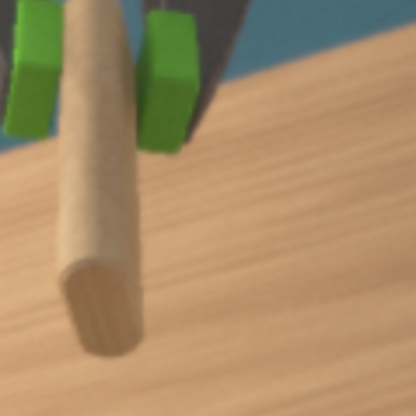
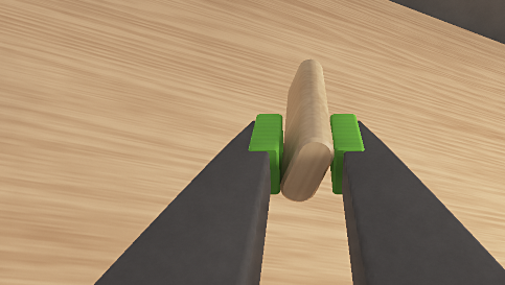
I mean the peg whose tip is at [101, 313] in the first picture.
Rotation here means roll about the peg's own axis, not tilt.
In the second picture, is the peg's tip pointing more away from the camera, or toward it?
away
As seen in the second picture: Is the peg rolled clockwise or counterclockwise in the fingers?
clockwise
